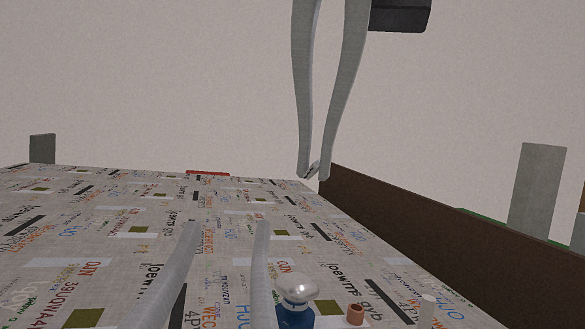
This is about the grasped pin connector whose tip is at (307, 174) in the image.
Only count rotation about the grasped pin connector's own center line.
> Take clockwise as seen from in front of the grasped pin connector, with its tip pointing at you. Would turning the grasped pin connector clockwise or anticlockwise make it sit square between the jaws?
anticlockwise
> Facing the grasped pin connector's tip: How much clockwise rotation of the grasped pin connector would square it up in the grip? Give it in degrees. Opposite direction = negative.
-30.0
